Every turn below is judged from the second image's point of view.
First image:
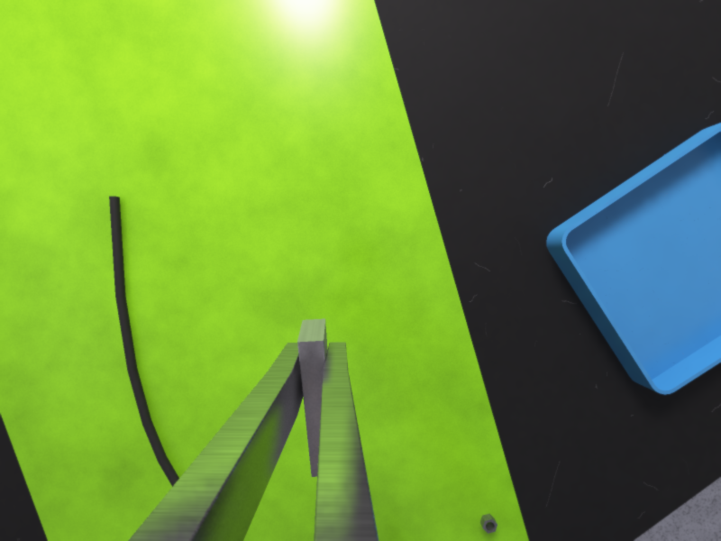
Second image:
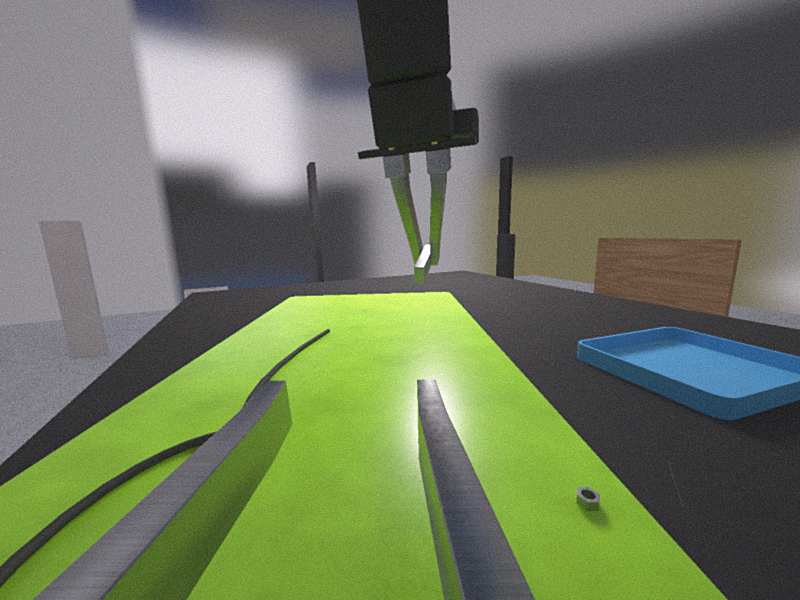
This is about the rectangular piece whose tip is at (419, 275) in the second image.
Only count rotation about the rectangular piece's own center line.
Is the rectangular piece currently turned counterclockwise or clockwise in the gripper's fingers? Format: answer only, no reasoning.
clockwise

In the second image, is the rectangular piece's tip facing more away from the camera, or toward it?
toward

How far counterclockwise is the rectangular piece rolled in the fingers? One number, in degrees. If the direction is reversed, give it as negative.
-6
